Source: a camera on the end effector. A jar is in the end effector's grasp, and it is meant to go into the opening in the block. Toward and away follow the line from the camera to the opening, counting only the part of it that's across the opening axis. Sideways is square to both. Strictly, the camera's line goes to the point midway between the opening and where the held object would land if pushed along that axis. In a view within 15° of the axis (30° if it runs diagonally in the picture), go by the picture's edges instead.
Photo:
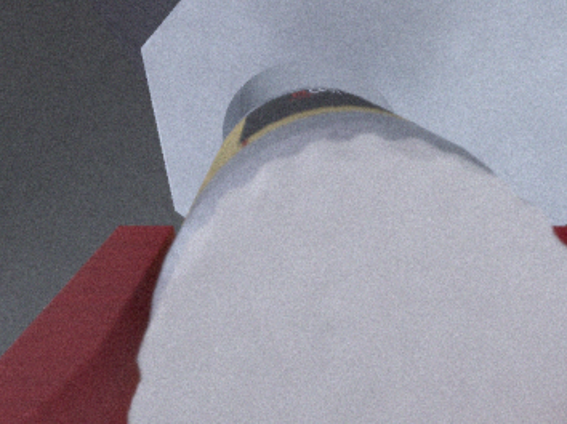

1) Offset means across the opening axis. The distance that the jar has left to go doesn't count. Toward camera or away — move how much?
3.9 mm away from the camera.

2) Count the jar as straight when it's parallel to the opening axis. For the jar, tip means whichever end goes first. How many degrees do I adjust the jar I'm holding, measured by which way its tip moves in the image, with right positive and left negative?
7°

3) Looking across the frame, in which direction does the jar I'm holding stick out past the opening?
To the right.

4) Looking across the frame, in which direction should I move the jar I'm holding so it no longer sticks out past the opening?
To the left.

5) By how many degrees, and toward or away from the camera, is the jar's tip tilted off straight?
26 degrees, away from the camera.
